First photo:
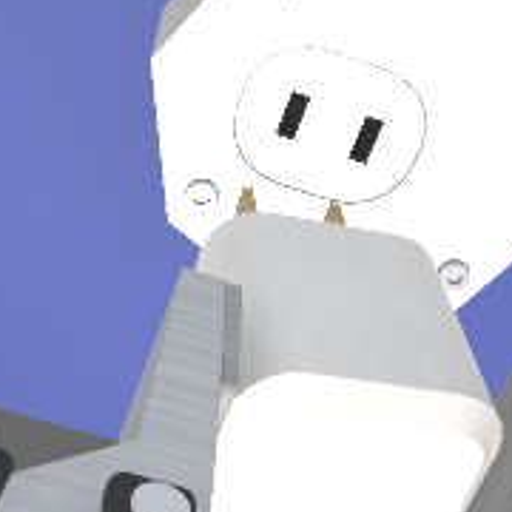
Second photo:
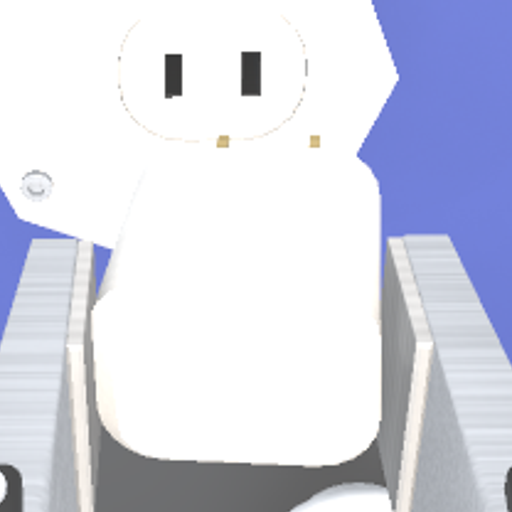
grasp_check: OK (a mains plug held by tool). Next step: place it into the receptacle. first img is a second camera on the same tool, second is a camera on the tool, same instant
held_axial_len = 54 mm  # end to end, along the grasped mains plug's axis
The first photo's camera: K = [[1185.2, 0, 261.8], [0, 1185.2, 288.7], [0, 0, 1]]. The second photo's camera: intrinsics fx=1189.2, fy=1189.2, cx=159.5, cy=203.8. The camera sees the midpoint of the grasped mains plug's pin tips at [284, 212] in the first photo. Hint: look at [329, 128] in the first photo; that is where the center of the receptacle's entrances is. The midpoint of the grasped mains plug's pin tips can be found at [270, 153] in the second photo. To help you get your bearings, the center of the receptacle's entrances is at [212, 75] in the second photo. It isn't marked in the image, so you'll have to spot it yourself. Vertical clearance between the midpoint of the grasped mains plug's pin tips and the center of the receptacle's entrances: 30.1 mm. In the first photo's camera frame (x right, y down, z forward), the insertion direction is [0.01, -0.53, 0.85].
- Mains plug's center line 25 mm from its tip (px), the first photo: [312, 320]
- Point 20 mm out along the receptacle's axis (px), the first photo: [335, 183]
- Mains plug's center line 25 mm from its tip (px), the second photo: [254, 247]
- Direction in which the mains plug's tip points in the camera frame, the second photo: [0.15, -0.50, 0.85]
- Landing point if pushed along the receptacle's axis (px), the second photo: [257, 63]
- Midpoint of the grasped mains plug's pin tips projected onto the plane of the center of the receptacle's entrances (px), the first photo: [283, 125]
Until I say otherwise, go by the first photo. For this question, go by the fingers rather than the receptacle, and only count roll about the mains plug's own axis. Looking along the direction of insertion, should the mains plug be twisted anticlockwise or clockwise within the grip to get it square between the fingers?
clockwise
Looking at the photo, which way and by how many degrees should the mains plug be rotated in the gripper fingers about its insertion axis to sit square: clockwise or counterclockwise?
clockwise, 4°
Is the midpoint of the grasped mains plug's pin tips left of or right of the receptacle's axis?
Left
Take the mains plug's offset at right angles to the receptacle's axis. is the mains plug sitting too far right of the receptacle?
no
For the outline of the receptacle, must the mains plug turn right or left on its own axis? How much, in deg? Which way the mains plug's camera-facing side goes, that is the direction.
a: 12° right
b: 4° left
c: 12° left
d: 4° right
d
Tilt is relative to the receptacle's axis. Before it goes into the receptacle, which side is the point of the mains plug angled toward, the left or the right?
It's angled toward the left.
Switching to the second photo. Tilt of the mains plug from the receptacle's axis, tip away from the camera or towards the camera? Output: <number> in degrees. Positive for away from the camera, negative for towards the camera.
3
